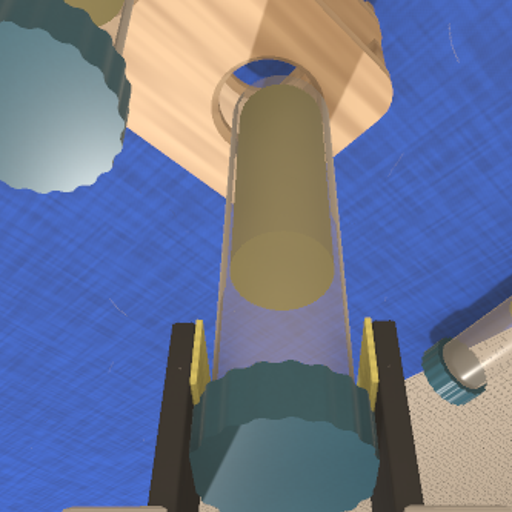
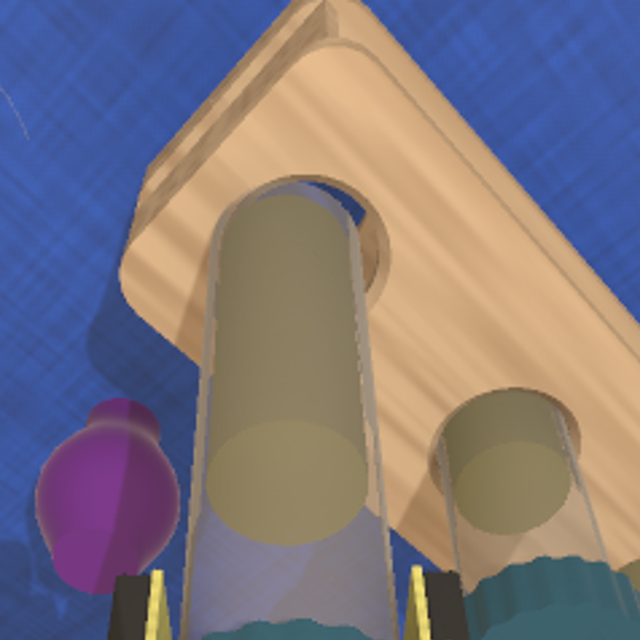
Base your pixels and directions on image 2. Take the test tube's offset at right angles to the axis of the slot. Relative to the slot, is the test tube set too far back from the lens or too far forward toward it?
Too far forward toward the lens, 2 mm.
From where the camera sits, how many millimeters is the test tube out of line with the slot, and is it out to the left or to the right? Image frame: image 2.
3 mm, to the left
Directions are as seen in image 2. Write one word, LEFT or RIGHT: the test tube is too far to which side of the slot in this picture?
LEFT
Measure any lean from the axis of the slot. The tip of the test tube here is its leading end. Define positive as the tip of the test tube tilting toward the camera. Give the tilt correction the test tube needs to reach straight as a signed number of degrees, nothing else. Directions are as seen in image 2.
-4
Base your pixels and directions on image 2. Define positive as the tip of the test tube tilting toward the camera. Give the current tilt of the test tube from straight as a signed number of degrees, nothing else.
4
